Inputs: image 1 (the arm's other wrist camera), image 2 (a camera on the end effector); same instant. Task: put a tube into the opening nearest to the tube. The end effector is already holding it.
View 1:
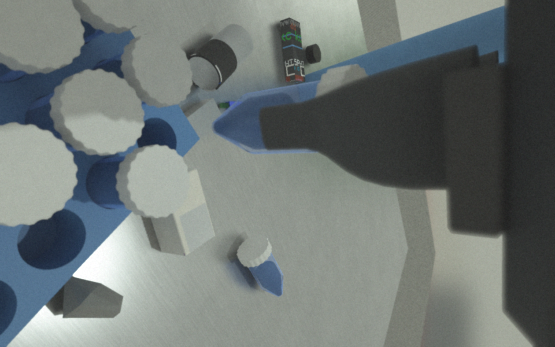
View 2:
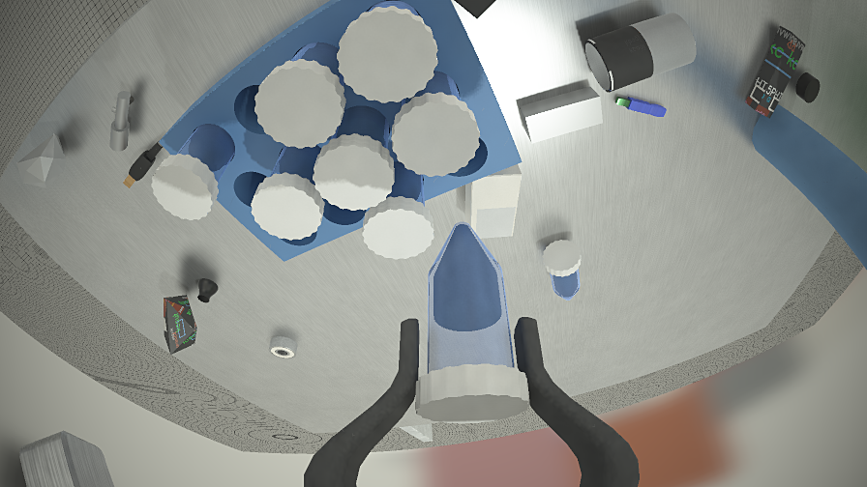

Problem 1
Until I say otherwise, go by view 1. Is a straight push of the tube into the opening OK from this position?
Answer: No. Tilt the tube's back end 2 degrees toward the top of the picture and 4 degrees away from the viewer, pivoting on its leading end. Shift the tube 2 mm toward the bottom of the picture and 7 mm away from the viewer. Then guide it straight in.

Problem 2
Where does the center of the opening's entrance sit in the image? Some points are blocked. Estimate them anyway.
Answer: (157, 140)

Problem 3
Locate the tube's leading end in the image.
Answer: (216, 127)

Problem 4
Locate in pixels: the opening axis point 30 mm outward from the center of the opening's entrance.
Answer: (192, 135)

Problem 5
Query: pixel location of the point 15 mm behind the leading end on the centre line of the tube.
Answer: (239, 125)

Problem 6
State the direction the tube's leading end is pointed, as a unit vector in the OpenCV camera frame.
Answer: [-0.80, -0.02, 0.60]

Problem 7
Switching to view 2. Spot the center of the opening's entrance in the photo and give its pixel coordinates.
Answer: (461, 155)

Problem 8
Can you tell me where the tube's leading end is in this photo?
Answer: (462, 227)

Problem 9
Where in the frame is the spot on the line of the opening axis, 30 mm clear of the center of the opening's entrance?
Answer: (469, 191)

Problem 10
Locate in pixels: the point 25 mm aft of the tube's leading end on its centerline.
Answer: (465, 278)

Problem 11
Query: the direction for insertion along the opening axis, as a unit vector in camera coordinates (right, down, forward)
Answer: [-0.06, -0.73, 0.68]

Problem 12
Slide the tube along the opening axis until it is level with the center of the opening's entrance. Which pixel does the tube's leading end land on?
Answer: (448, 151)

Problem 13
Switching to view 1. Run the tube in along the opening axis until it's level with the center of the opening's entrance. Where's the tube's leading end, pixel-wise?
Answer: (147, 138)

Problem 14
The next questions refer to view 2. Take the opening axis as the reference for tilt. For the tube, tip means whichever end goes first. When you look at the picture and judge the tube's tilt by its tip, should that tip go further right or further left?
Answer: The tip should go further left.

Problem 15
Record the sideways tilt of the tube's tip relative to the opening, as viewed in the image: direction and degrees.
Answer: Right, 4°
